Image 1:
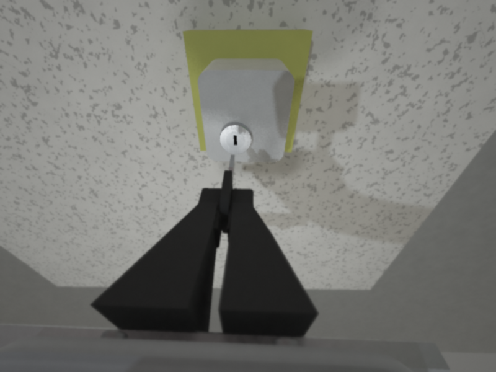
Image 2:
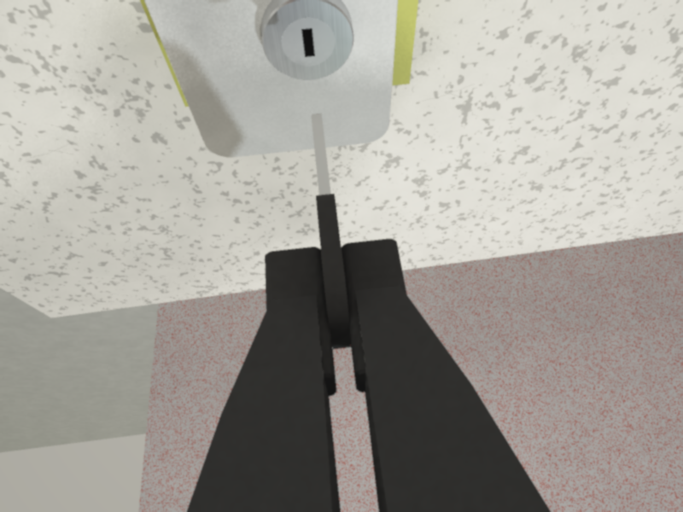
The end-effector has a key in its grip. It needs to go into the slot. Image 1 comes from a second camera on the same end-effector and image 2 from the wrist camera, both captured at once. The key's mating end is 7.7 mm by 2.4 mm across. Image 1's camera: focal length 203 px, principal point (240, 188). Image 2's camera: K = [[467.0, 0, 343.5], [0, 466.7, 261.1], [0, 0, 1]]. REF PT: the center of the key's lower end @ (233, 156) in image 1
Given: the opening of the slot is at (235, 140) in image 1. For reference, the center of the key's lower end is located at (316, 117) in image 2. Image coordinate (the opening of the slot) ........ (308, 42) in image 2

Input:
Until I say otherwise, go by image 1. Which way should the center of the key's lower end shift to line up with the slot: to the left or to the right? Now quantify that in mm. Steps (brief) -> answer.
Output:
Tip at (233, 156), slot at (235, 140)
Gap along the axis ≈ 25.0 mm
Pushed straight in, it lands at (235, 138)
Its miss has a component of 0.3 px to the left
Scale that way ≈ 1.38 px/mm
Offset = 0.3 / 1.38 = 0.2 mm
So: 0.2 mm right
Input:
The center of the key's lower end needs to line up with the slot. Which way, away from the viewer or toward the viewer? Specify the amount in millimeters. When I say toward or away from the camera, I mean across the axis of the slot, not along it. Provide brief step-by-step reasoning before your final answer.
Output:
Image 1: tip at (233, 156), slot at (235, 140)
Image 2: tip at (316, 117), slot at (308, 42)
Let g be the gap along the axis, d the offset away from image 1's camera, and s the offset to the right in image 1
s ≈ -0.2 mm
In image 1 it looks 10.0 mm out along the axis: 0.45 g + 0.89 d = 10.0
In image 2 it looks 15.7 mm out along the axis: 0.58 g - 0.81 d - 0.1 s = 15.7
Solving: g = 25.0 mm, d = -1.4 mm
So: 1.4 mm away
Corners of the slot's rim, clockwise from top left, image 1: (233, 135), (237, 135), (237, 145), (233, 145)
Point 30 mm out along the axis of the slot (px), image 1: (232, 162)
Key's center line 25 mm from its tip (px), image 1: (230, 180)
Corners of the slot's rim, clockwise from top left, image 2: (301, 29), (312, 28), (315, 56), (304, 57)
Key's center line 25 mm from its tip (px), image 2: (326, 204)
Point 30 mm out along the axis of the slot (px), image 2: (317, 128)
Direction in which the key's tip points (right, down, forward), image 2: [-0.11, -0.87, 0.49]
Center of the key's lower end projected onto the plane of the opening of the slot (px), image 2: (309, 48)
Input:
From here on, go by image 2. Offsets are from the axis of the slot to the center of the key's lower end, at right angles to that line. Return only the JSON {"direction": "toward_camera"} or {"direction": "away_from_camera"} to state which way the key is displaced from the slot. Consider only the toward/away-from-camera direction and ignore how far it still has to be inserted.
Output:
{"direction": "away_from_camera"}
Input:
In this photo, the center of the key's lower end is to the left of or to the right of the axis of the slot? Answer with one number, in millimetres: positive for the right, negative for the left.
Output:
0.0
